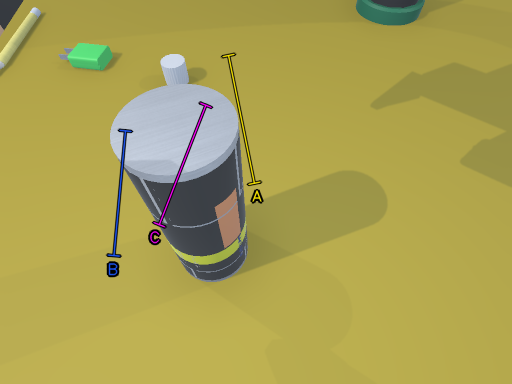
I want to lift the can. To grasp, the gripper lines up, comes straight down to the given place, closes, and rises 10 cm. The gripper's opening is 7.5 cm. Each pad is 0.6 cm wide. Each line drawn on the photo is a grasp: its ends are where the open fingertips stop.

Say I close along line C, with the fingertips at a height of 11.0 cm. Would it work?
Yes.
